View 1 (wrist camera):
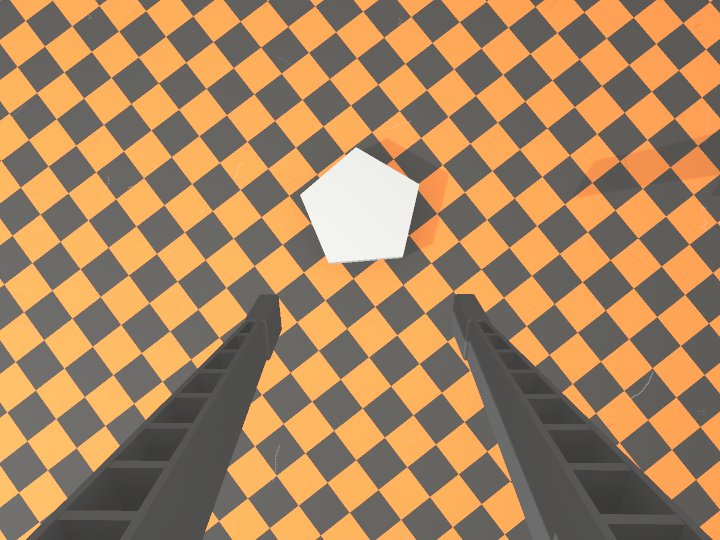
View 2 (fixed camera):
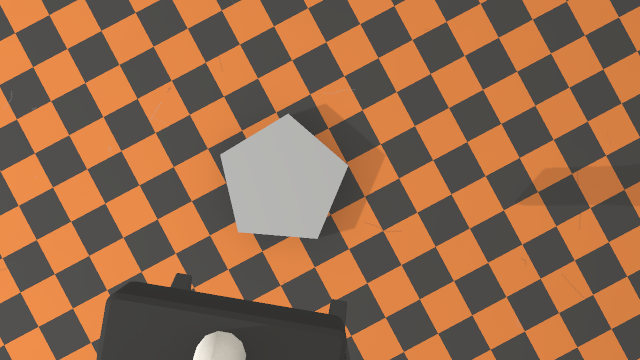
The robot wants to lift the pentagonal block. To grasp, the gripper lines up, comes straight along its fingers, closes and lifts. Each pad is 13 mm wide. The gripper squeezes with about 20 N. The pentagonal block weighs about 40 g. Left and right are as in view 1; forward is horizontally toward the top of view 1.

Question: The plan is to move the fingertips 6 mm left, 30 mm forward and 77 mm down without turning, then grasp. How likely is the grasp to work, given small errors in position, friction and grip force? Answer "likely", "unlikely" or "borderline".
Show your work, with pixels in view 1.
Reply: Open fingertips: (300, 254) and (412, 253)
Their height above the table: 21 mm
Way in: clear.
Between the pads: nothing. They close 6 mm short of it.
Answer: unlikely

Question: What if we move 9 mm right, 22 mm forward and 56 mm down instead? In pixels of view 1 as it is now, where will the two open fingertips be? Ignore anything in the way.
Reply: (320, 264) and (444, 264)

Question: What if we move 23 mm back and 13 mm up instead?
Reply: (271, 381) and (461, 381)

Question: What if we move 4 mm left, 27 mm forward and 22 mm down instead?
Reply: (282, 249) and (430, 248)

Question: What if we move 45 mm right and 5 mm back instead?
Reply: (398, 326) and (572, 326)

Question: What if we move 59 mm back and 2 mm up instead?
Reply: (277, 472) and (455, 472)

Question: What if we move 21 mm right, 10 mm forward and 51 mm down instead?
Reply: (342, 287) and (469, 286)
